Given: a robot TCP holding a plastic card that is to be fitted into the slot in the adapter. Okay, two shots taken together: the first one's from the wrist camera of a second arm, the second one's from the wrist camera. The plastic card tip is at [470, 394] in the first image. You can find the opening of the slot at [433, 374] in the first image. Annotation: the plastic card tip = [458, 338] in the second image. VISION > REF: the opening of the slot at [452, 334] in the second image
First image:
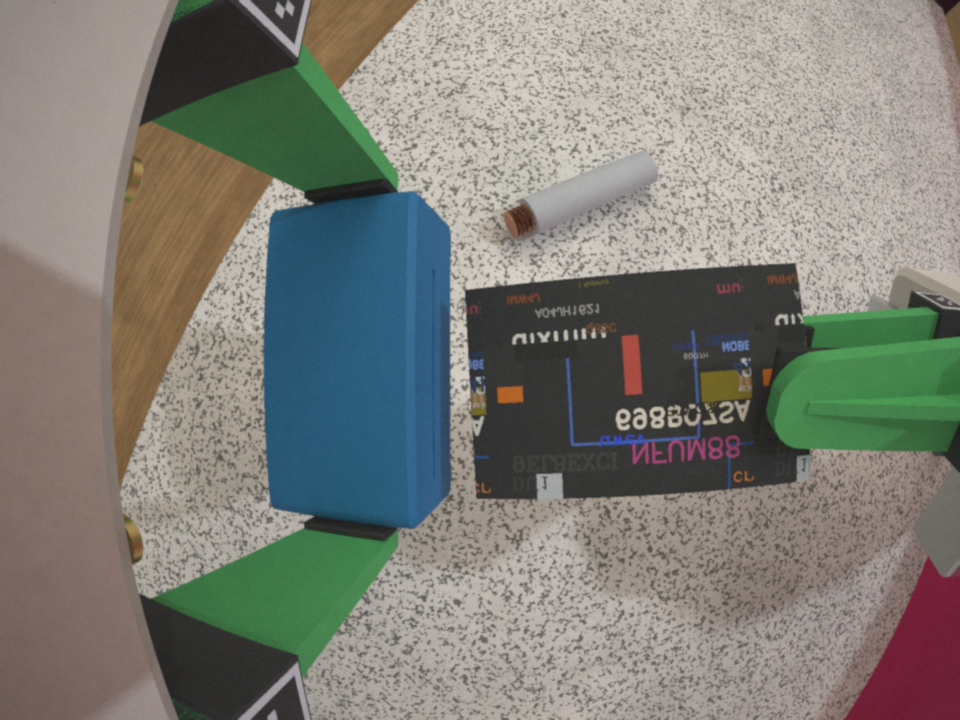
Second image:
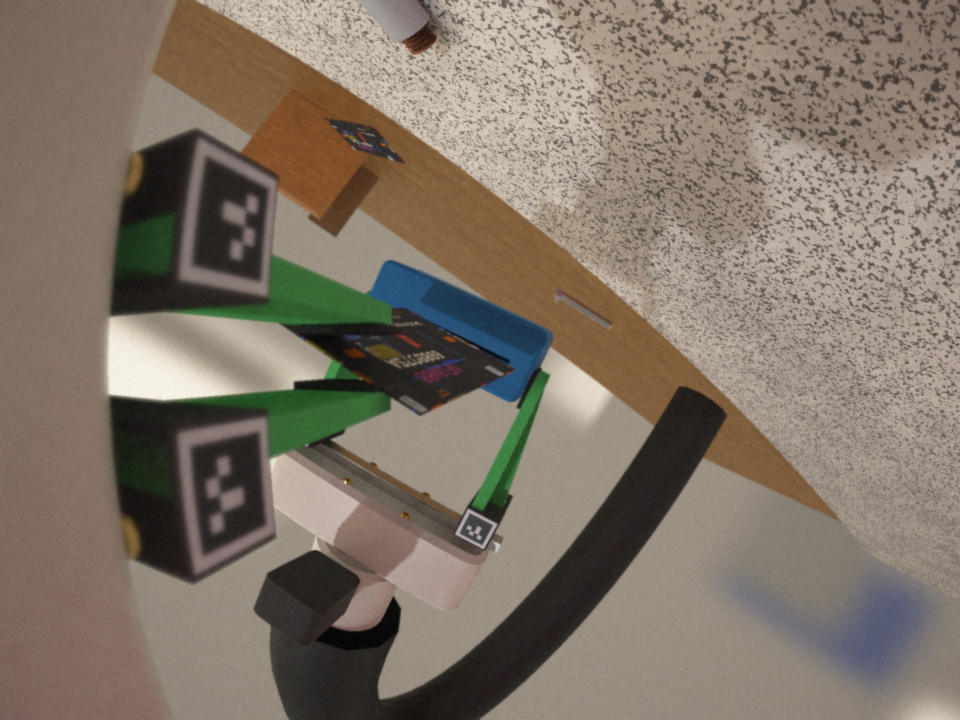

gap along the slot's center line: 9.7 mm
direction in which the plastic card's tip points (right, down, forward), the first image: [-0.96, 0.07, 0.28]
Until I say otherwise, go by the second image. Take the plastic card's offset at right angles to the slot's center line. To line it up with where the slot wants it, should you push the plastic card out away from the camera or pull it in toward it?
Push out
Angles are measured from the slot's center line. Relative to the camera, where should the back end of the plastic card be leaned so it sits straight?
Toward the camera
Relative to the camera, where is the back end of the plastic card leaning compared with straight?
Away from the camera
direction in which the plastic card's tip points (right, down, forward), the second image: [0.32, -0.10, 0.94]
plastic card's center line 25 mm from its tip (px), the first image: [569, 389]
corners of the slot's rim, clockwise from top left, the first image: [432, 269], [434, 270], [435, 476], [433, 477]
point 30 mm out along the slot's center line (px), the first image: [550, 374]
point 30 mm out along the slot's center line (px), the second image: [430, 334]
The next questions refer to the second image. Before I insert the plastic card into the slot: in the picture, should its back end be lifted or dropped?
Lifted
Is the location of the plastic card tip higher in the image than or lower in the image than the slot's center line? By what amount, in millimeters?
1.5 mm lower
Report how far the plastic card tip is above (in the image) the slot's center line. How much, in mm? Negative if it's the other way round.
-1.5
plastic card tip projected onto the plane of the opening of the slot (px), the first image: [434, 394]
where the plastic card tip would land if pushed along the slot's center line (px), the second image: [464, 338]
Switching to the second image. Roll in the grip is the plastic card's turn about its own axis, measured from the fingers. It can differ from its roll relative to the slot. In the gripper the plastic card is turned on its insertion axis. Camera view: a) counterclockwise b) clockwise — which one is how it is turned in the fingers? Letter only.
b
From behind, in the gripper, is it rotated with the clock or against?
with
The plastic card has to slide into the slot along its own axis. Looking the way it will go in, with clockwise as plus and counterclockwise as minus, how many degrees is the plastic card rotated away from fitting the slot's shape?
+2.4°
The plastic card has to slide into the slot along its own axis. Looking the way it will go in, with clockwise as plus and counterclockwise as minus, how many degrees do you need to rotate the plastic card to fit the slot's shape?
-2.4°
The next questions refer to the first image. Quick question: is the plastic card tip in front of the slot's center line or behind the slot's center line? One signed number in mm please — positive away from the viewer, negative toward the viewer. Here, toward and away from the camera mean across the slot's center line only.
1.1
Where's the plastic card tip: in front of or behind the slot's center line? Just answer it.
behind
